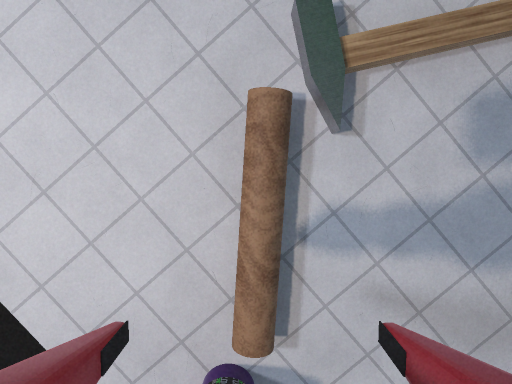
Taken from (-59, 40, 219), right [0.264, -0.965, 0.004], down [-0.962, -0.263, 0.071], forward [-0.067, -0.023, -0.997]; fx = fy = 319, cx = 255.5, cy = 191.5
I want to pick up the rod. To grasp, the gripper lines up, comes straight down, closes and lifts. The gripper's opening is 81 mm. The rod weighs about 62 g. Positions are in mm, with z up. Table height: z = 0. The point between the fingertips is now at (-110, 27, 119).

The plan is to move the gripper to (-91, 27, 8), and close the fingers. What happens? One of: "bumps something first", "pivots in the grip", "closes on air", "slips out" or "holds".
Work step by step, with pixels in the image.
Open fingertips: (199, 220) and (320, 220)
Their height above the table: 8 mm
Way in: clear.
The fingers overlap it by 21 mm from their tips.
Width at the pads: 27 mm
Once gripped, the pads press on it head-on.
Weight: about 62 g
Center of mass: (261, 222), 1 mm horizontally from the middle of where it's gripped
The pads can hold that.
Answer: holds

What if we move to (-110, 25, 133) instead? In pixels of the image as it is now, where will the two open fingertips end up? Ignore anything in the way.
(115, 357) and (404, 358)

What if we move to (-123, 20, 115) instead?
(142, 364) and (379, 364)
